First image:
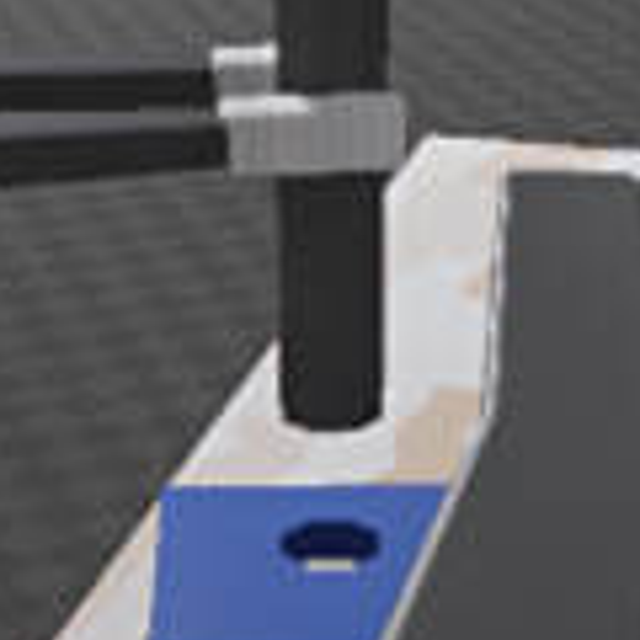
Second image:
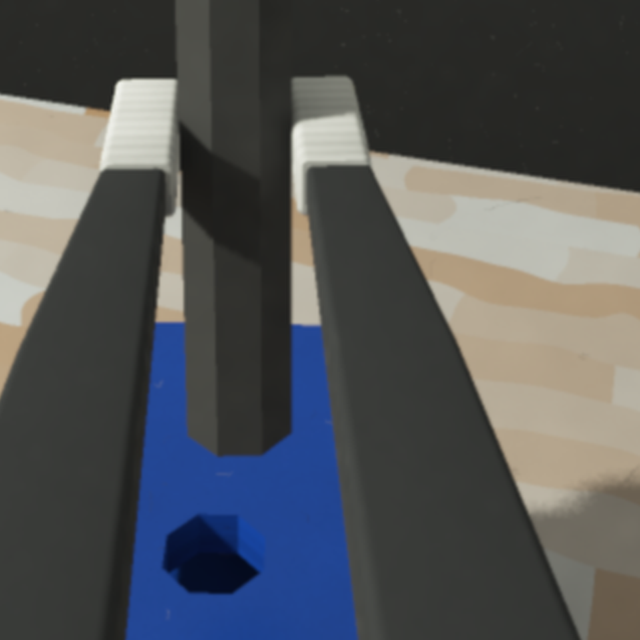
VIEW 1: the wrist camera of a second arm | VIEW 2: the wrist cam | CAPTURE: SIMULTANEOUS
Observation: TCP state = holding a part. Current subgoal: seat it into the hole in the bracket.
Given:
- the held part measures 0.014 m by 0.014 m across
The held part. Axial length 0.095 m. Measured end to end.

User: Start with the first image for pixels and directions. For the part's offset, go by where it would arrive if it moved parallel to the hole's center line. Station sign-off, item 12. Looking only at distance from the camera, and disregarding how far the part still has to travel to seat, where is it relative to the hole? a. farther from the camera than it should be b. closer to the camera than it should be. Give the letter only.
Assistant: b
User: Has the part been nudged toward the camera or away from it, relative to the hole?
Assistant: Toward it
